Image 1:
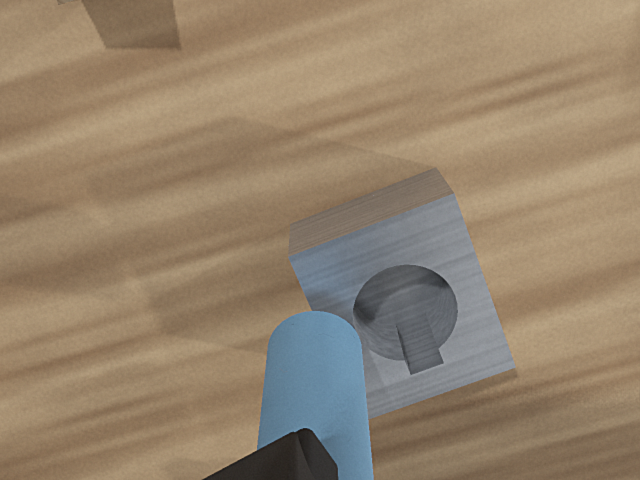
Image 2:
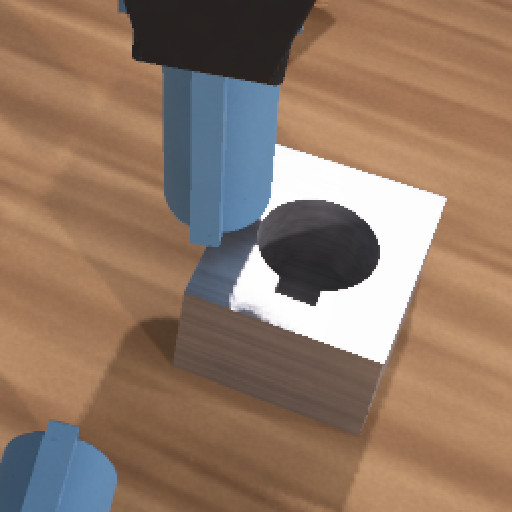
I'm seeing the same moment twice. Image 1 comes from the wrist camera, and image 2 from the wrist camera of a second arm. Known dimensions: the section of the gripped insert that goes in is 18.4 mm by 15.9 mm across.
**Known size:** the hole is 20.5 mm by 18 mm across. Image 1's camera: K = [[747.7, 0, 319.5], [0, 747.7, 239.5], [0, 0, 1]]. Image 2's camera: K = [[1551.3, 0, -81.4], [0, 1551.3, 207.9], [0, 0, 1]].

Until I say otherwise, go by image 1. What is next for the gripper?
Swing the gripped insert's rear end 7 degrees closer to the camera, pivoting on its tip. Twist it 10 degrees clockwise, as seen from its rear end. Move the gripped insert 16.1 mm right and 2.7 mm closer to the camera. Then guide it straight in.
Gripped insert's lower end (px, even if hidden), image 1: x=314, y=348
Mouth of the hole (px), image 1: x=405, y=313
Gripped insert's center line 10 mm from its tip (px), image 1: x=314, y=385
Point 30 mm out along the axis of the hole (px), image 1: x=433, y=408
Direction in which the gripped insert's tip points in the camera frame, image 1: [0.00, -0.44, 0.90]
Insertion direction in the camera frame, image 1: [-0.02, -0.33, 0.95]
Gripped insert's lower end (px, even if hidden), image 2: x=217, y=192
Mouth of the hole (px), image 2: x=318, y=244
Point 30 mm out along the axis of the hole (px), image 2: x=355, y=97
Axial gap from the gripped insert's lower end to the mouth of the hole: 2.6 mm
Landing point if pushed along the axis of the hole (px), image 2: x=215, y=204
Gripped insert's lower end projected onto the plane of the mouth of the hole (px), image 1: x=314, y=341
